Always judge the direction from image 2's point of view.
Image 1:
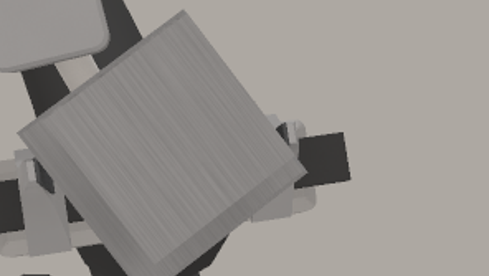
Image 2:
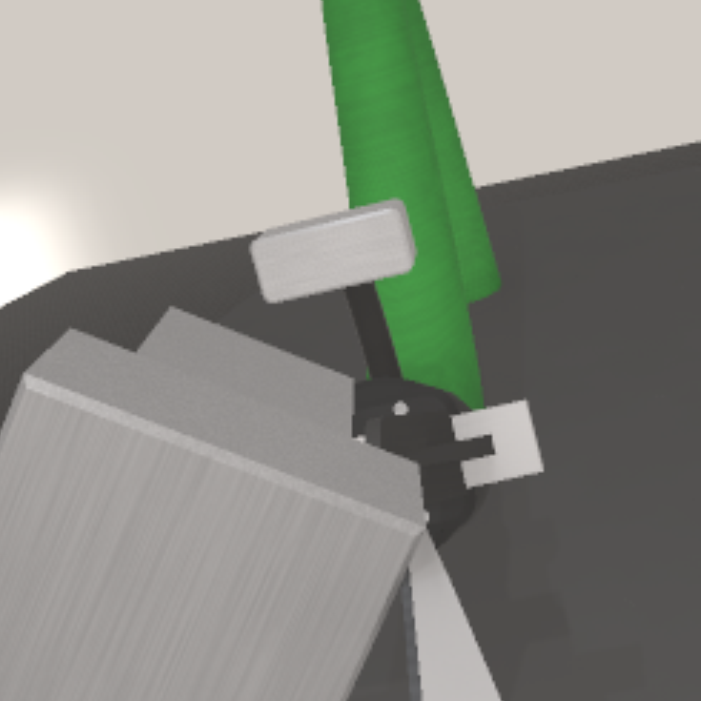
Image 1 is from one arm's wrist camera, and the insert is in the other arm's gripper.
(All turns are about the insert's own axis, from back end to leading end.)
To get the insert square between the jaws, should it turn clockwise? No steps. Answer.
No
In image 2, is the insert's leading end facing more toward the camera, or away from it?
Away
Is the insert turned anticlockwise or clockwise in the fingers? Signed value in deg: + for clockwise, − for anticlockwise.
29.0
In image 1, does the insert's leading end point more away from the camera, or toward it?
Toward
